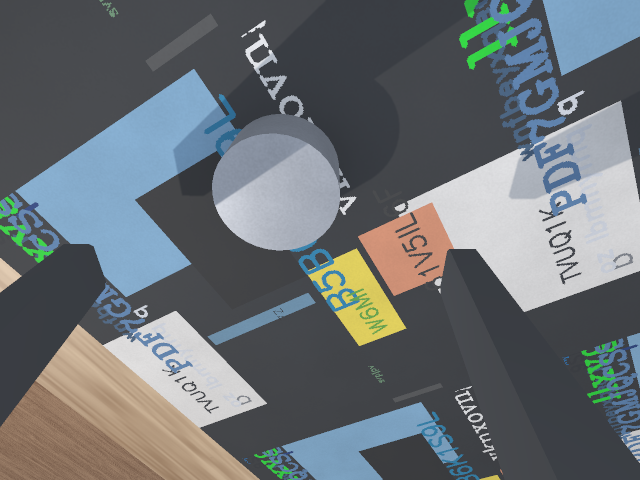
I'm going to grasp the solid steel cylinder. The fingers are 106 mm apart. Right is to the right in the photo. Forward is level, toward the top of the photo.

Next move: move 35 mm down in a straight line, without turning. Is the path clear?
No
